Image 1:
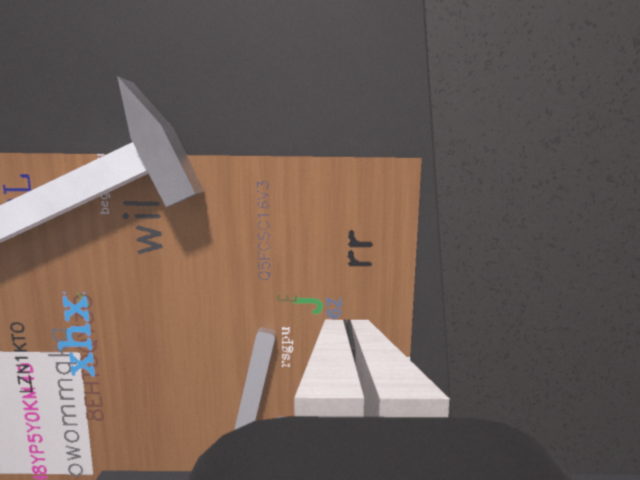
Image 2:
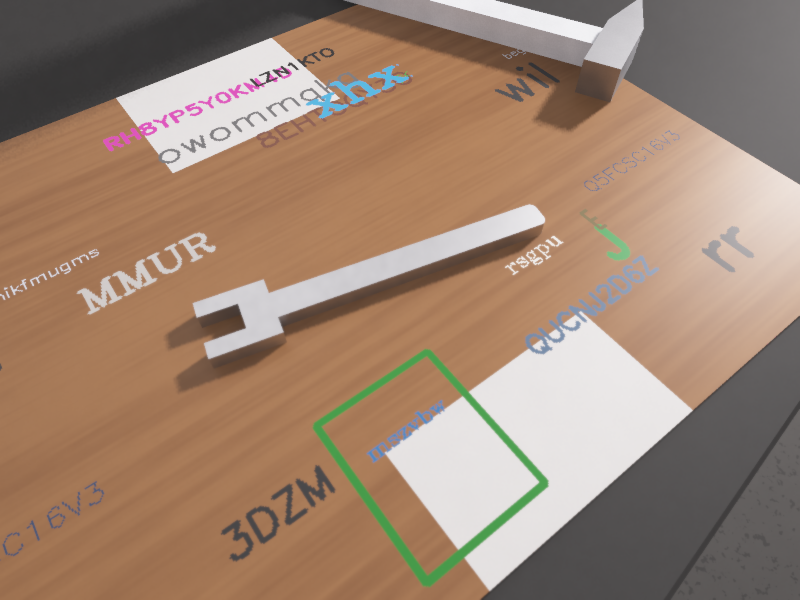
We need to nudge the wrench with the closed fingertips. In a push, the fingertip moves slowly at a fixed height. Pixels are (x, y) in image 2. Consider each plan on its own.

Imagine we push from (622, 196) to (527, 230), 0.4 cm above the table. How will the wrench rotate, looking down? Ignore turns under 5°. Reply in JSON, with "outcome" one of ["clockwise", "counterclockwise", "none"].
{"outcome": "none"}

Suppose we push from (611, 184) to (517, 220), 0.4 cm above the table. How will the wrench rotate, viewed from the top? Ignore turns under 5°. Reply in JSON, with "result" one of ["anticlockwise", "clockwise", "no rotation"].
{"result": "no rotation"}

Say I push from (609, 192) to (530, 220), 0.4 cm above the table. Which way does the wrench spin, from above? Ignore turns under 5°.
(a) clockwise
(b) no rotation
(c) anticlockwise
b

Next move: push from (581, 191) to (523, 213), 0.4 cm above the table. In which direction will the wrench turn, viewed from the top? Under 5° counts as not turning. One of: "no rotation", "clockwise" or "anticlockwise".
no rotation

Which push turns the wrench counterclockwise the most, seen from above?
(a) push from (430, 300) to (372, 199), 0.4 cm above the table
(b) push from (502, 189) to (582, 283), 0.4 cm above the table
(a)

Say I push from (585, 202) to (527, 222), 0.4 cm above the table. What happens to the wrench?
It slides along with almost no turn.
